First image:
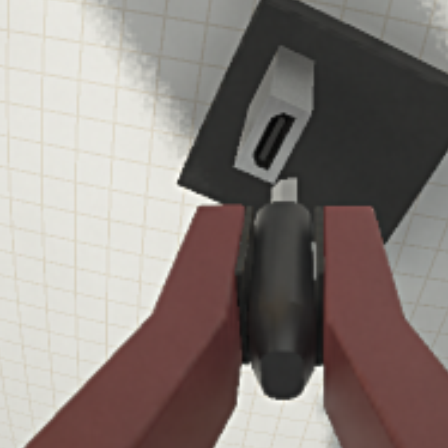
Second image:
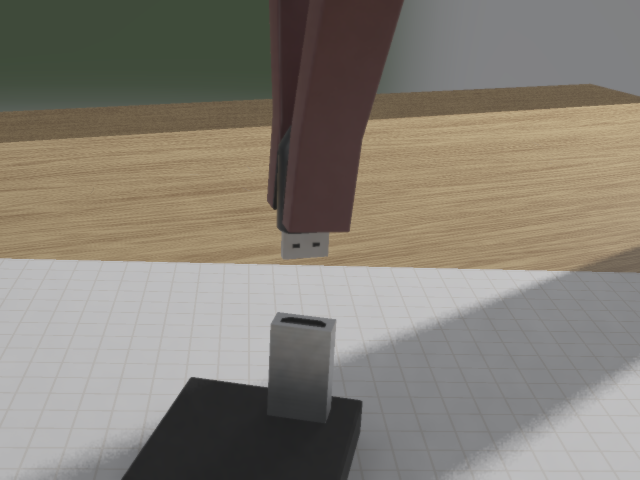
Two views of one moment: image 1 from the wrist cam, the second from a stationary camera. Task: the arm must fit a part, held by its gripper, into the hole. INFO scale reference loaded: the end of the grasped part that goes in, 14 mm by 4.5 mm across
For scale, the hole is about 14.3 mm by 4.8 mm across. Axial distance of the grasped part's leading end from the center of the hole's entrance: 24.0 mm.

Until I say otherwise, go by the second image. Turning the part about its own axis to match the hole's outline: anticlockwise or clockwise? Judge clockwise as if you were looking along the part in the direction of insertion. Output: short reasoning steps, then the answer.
Across its leading end, its midline runs from [281, 257] to [326, 253]
Matched to the hole, that would run from [281, 252] to [326, 258]
So it's rolled about 26° anticlockwise
Answer: clockwise
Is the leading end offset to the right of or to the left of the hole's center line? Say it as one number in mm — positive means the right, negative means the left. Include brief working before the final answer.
Leading end at [303, 255], hole at [303, 321]
Gap along the axis ≈ 24.0 mm
Pushed straight in, it lands at [300, 327]
Its miss has a component of 3.4 px to the left
Scale that way ≈ 3.2 px/mm
Offset = 3.4 / 3.2 = 1.1 mm
Answer: -1.1
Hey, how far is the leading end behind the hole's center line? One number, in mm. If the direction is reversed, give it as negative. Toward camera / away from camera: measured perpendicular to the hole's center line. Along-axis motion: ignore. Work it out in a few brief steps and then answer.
The second image: leading end at [303, 255], hole at [303, 321]
The first image: leading end at [284, 210], hole at [271, 140]
Let g be the gap along the axis, d the offset away from the second image's camera, and s the offset to the right in the second image
s ≈ -1.1 mm
In the second image it looks 19.9 mm out along the axis: 0.91 g + 0.42 d = 19.9
In the first image it looks 4.5 mm across the axis (right is positive): -0.99 d + 0.1 s = 4.5
Solving: g = 24.0 mm, d = -4.7 mm
Answer: -4.7
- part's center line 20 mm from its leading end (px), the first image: [283, 280]
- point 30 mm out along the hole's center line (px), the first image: [258, 218]
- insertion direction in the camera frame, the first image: [0.03, -0.47, 0.88]
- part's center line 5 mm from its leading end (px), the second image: [304, 240]
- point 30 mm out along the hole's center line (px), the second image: [308, 231]
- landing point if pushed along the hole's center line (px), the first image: [291, 150]
